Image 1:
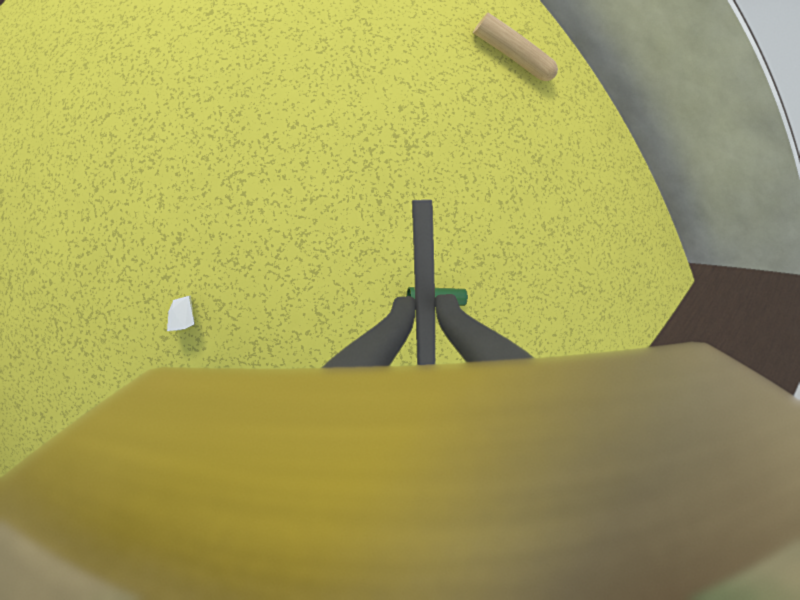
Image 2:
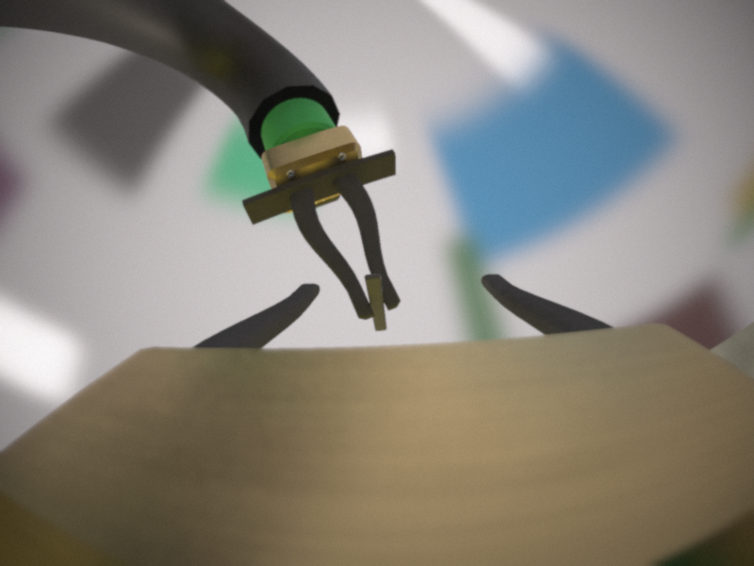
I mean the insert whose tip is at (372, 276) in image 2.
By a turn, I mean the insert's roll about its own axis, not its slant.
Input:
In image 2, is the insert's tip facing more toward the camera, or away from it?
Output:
toward
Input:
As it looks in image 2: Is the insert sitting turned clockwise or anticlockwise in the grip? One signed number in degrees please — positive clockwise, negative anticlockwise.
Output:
17.6
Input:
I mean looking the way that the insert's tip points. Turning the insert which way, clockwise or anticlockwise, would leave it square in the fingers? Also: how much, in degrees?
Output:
clockwise, 17.6 deg
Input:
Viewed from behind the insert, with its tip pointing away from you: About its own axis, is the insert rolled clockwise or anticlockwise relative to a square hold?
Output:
anticlockwise
